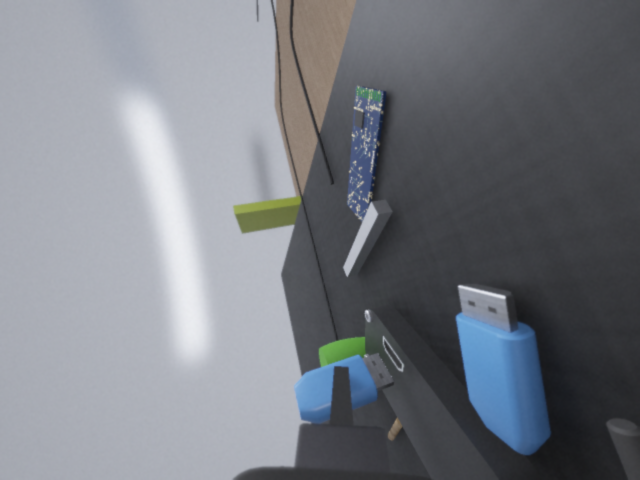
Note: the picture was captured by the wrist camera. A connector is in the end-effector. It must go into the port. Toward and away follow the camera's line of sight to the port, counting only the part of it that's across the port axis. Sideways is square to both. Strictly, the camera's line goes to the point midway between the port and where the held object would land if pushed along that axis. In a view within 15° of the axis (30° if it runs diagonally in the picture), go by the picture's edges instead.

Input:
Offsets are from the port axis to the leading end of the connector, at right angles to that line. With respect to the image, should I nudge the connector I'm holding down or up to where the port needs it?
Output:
up
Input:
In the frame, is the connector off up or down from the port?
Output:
down
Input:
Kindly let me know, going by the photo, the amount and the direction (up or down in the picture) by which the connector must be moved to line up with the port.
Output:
Up, 4 mm
